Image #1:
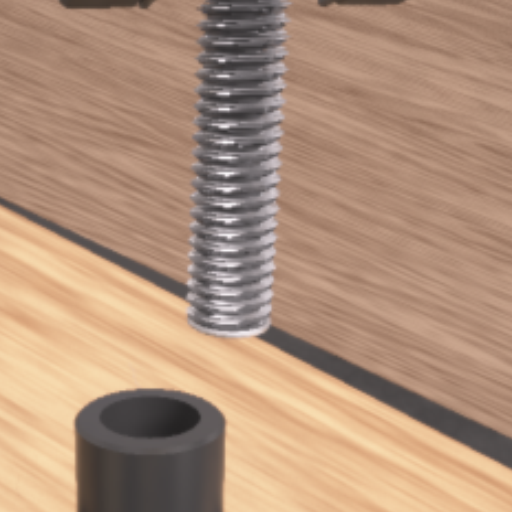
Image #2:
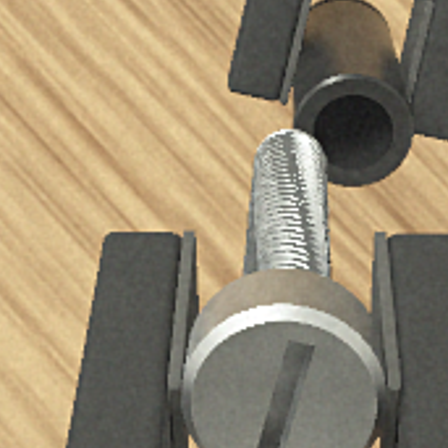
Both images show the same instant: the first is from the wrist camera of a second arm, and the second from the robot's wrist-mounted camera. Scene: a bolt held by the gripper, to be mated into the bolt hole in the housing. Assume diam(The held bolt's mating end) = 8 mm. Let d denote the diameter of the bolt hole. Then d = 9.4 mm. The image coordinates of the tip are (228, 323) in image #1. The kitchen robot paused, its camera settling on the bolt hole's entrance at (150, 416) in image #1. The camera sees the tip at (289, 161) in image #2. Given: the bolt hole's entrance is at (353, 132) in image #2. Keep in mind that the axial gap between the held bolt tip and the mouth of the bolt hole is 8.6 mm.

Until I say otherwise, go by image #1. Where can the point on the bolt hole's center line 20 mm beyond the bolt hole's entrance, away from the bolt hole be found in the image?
(150, 206)

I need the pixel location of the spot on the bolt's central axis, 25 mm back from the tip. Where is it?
(242, 47)

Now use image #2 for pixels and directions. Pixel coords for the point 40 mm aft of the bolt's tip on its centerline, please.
(284, 353)

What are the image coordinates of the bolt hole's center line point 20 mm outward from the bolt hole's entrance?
(363, 211)

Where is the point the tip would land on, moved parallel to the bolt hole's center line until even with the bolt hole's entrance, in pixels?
(289, 130)

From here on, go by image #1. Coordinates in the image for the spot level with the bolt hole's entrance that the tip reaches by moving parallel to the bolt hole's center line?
(226, 409)

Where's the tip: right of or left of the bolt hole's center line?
Right

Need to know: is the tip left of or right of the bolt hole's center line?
Right

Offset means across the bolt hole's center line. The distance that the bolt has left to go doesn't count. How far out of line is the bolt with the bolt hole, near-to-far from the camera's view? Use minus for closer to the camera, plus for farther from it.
+2 mm

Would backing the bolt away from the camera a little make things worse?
Yes

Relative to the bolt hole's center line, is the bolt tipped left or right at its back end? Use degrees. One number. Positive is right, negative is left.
1

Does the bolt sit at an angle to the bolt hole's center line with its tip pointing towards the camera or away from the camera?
Away

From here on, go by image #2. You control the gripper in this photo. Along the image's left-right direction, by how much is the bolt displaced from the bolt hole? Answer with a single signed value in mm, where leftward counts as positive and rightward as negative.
+7 mm
